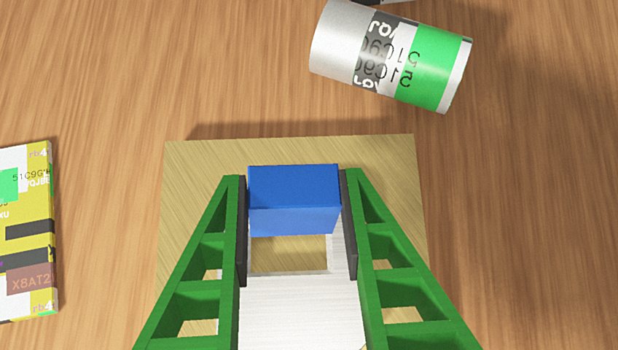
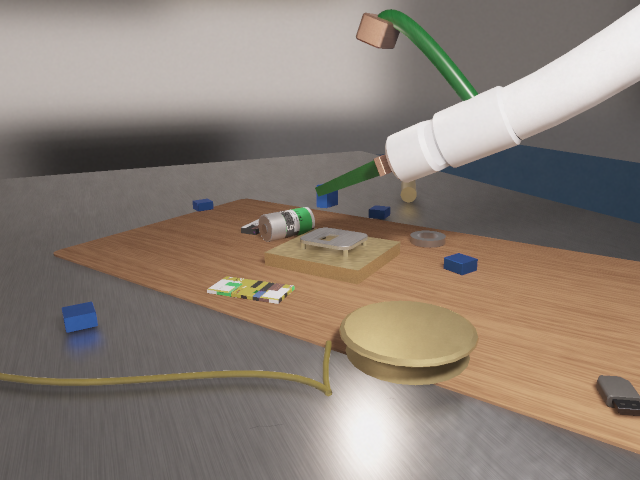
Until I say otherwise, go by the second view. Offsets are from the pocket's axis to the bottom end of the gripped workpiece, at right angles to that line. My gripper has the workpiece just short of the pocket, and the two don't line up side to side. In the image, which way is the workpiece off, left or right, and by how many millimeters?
Left, 0.6 mm
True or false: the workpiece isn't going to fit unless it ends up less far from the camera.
True
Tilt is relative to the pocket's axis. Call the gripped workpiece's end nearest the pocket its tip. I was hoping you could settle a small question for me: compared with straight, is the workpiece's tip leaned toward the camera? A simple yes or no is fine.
Yes
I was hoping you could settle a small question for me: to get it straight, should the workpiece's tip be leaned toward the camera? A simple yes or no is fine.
No
